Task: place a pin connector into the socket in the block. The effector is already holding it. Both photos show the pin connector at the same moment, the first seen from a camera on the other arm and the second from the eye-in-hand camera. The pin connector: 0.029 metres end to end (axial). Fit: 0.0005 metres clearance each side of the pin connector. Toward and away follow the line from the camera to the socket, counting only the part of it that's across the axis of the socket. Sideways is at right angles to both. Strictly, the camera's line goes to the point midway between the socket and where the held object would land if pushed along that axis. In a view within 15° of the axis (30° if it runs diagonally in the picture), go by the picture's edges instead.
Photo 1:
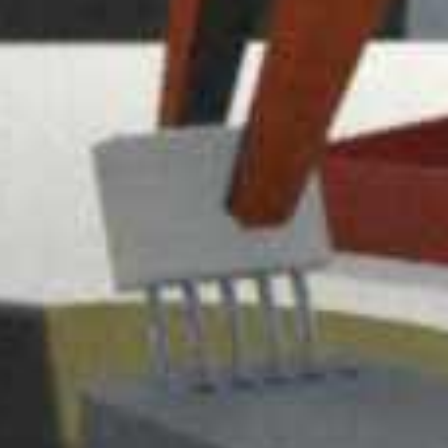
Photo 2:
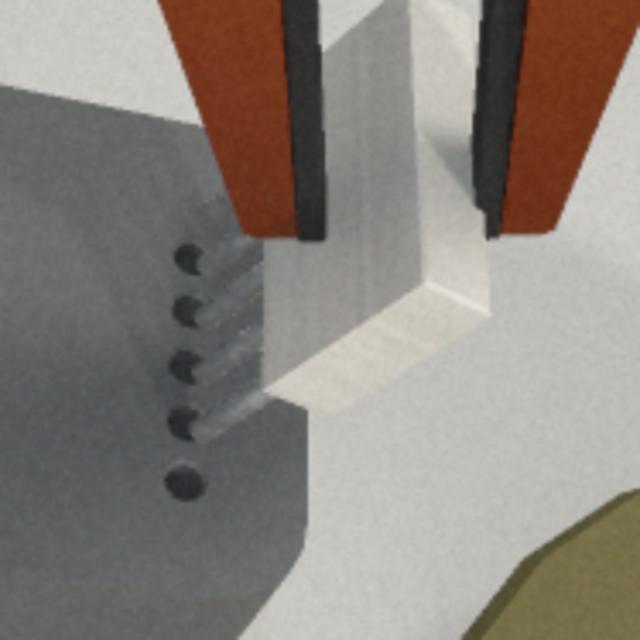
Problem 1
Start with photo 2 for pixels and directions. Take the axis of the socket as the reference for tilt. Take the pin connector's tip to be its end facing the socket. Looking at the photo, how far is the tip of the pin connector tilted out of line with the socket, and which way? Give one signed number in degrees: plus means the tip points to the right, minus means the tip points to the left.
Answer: -19°
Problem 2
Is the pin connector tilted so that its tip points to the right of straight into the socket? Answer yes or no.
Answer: no
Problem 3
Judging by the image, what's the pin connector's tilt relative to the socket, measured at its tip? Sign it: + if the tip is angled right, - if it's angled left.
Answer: -19°
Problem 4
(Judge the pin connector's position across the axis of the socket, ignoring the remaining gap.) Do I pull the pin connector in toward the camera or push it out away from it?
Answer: Pull it in toward the camera, 4 mm.
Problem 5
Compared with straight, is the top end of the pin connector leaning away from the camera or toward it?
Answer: Away
